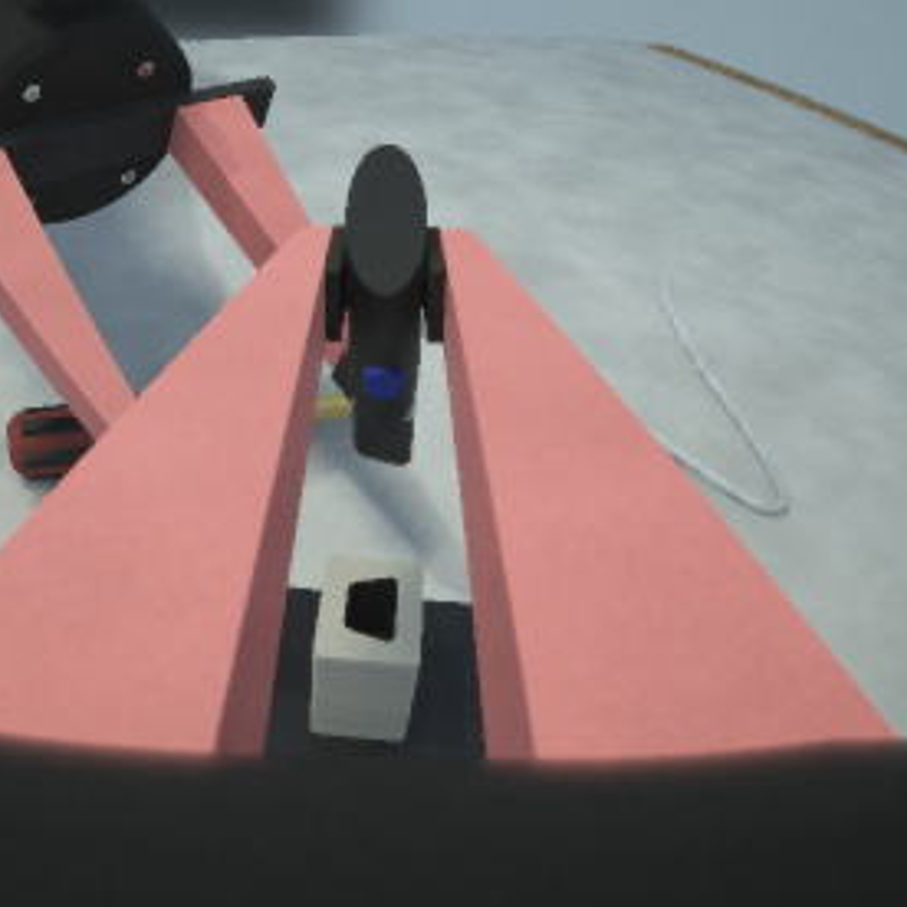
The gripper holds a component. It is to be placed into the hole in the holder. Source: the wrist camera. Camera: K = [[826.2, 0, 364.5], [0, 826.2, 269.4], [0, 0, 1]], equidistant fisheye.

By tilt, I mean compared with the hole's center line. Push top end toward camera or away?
away
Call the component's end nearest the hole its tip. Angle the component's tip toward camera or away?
toward
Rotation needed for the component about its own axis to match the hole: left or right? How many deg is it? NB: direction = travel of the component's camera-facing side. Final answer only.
Left, 3°
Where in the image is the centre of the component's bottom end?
(382, 434)
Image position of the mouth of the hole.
(371, 606)
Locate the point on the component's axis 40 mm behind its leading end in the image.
(385, 252)
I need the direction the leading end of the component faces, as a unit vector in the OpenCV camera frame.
[0.00, 0.79, 0.61]
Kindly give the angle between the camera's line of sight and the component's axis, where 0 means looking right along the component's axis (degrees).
41°
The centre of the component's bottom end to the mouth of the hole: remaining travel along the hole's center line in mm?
52 mm
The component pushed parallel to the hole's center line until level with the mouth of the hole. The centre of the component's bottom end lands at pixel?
(364, 617)
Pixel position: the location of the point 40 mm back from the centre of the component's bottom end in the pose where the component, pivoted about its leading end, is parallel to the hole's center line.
(401, 228)
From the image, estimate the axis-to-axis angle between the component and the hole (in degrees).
11°
